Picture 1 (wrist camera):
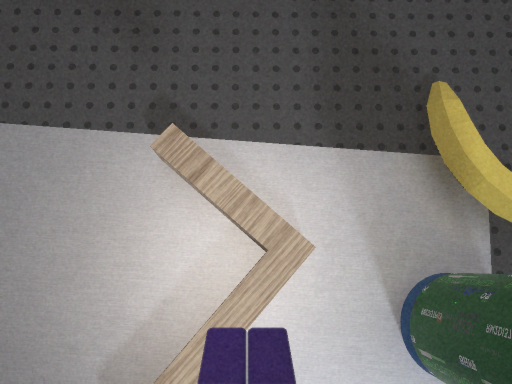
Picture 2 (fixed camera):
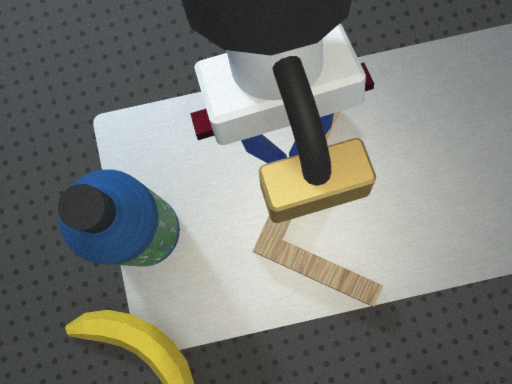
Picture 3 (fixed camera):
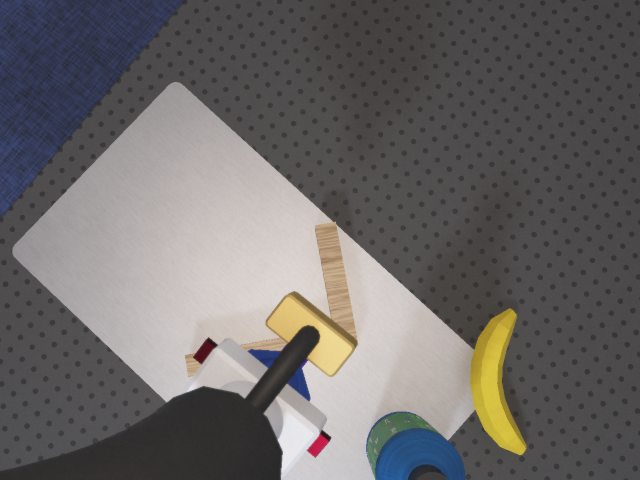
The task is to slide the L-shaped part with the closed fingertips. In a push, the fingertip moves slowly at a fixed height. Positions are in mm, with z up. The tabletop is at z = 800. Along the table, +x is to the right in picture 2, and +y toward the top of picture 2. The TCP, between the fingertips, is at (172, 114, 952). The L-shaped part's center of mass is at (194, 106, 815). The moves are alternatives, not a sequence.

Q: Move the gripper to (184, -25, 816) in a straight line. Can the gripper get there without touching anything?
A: Yes.

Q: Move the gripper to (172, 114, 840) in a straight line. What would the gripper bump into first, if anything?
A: Nothing

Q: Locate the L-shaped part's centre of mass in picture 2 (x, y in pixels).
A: (308, 213)

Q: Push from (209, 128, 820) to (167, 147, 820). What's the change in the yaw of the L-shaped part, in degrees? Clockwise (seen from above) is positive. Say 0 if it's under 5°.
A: -21

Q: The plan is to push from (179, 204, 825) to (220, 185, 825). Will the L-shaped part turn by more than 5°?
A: Yes.

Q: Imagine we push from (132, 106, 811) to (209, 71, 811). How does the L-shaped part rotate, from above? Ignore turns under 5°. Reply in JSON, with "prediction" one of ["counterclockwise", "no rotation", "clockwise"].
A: {"prediction": "counterclockwise"}

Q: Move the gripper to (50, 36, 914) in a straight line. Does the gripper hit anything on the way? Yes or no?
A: Yes

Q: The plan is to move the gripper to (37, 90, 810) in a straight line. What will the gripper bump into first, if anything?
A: The bottle

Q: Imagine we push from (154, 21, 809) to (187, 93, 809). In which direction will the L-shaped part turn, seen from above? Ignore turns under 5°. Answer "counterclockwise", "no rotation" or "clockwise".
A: no rotation
